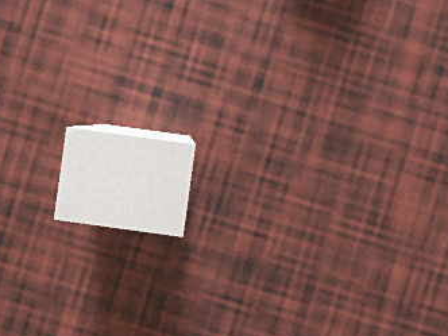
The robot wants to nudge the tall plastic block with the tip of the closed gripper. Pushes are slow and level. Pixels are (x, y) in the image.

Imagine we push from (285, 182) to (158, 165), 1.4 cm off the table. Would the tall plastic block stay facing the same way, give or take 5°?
Yes
